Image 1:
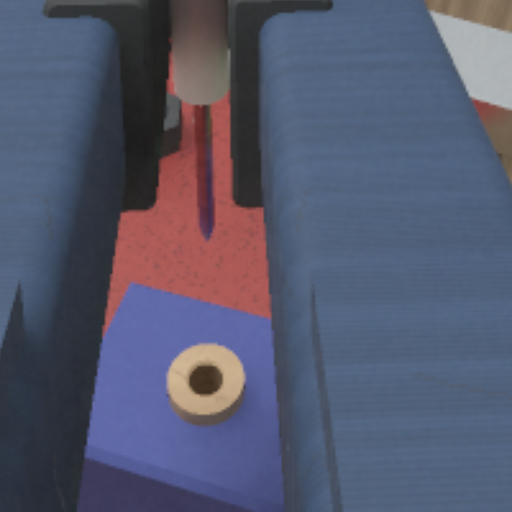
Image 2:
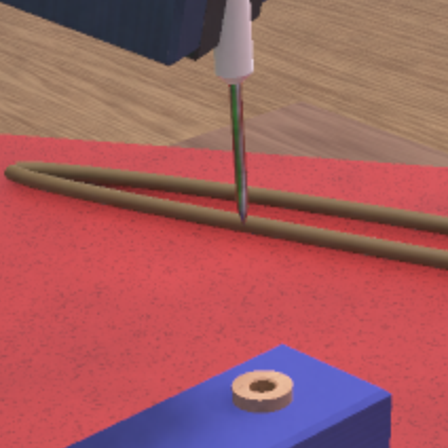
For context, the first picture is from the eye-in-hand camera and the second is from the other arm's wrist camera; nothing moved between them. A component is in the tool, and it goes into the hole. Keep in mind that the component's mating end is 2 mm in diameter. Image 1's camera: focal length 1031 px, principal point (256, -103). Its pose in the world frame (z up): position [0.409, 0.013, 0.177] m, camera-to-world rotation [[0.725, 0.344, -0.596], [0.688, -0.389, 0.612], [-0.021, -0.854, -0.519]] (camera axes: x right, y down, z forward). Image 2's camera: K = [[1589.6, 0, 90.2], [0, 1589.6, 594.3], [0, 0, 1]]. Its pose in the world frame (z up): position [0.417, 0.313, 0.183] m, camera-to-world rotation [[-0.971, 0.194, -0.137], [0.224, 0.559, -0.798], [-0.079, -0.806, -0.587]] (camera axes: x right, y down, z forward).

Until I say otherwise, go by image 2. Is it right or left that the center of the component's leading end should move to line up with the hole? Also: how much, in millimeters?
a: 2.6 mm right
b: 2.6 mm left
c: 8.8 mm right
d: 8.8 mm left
a

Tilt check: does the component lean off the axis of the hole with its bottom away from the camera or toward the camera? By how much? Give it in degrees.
0°

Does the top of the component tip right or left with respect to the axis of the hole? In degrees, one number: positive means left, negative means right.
2

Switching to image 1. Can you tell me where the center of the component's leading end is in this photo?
(207, 240)

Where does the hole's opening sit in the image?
(205, 378)

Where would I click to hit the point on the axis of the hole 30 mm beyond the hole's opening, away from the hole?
(194, 232)

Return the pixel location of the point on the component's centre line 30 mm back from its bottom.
(200, 57)

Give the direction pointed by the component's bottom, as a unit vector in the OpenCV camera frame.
[0.00, 0.84, 0.55]

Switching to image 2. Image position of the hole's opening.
(262, 384)

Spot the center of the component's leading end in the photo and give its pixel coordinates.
(243, 225)

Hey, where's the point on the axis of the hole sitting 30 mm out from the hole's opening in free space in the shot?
(259, 227)

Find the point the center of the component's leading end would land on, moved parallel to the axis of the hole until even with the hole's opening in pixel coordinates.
(247, 386)

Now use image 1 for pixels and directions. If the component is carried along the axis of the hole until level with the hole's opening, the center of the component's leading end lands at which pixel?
(217, 391)

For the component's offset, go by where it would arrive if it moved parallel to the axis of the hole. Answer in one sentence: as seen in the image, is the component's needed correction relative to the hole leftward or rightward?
Its needed correction is leftward.
